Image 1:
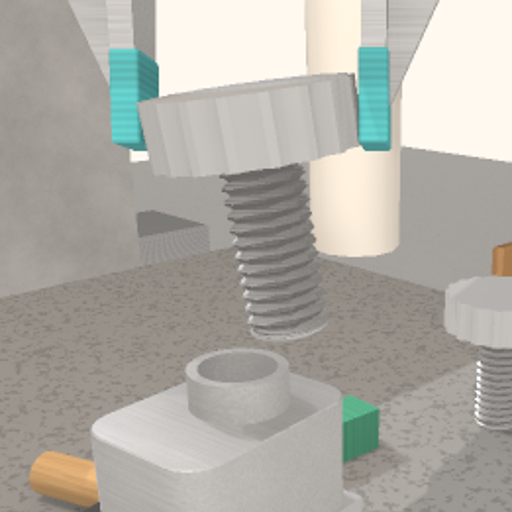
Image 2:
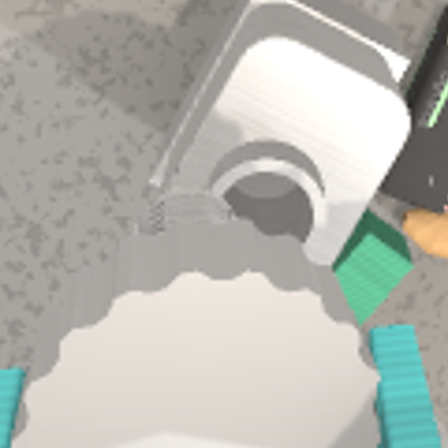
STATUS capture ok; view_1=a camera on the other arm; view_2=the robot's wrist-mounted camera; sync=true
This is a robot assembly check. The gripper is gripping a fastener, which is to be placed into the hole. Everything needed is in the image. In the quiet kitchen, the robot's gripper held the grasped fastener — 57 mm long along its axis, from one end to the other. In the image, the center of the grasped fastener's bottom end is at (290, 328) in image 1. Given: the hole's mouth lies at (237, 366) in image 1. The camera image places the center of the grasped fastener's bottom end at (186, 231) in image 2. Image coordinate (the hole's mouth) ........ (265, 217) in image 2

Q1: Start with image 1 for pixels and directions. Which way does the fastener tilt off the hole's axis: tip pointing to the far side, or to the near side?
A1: Near side
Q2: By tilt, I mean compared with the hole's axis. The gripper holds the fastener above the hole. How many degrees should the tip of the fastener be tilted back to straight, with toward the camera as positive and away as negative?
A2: -2°
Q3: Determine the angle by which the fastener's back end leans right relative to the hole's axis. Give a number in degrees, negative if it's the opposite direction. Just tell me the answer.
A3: -8
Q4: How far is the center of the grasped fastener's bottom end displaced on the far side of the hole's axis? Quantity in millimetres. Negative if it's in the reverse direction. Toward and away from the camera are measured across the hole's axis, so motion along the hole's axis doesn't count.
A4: -8
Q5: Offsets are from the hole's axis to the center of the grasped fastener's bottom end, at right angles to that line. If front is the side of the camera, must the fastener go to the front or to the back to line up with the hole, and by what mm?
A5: To the back, 8 mm.
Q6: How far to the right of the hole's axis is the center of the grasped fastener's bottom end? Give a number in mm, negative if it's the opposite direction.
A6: 13
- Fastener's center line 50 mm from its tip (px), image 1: (252, 118)
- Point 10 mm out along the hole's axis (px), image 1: (235, 330)
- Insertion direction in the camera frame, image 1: [-0.02, 0.93, 0.37]
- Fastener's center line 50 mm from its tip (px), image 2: (202, 406)
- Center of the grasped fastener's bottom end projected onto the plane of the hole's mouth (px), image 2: (192, 201)
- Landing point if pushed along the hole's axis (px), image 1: (291, 376)
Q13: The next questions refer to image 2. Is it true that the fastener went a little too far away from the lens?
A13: No
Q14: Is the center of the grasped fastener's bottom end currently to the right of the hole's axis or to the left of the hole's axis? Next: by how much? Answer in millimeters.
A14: Left, 15 mm
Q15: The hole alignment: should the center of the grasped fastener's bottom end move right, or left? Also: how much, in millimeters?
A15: Right, 15 mm
